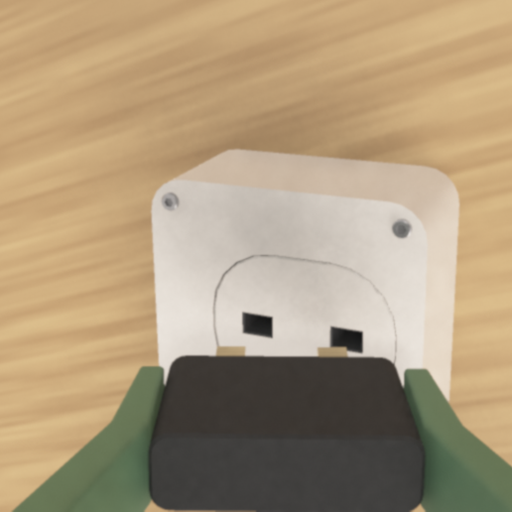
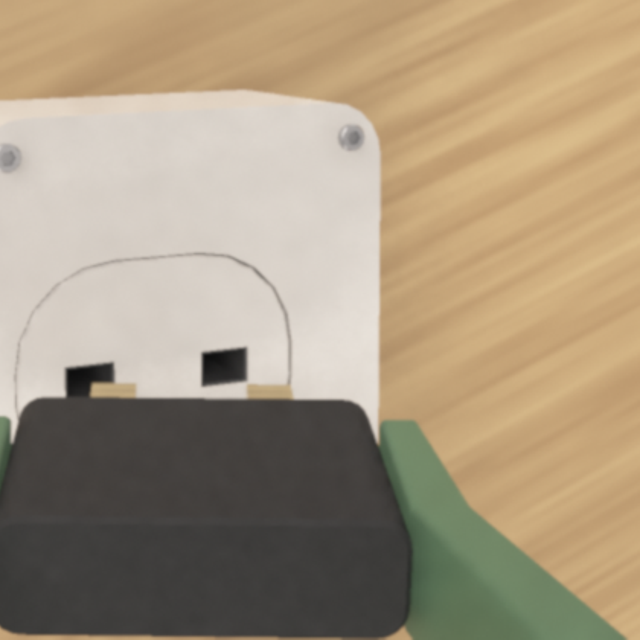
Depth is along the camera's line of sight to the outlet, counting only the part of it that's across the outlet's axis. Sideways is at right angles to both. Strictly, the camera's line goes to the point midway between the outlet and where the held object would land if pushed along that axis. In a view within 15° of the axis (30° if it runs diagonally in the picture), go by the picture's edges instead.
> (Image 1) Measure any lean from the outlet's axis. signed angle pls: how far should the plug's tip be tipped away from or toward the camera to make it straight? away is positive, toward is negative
-18°

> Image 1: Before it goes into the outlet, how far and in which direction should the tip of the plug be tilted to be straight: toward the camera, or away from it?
18° toward the camera

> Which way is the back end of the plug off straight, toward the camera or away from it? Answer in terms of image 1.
Toward the camera, by 18°.

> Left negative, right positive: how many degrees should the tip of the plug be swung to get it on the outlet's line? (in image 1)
15°
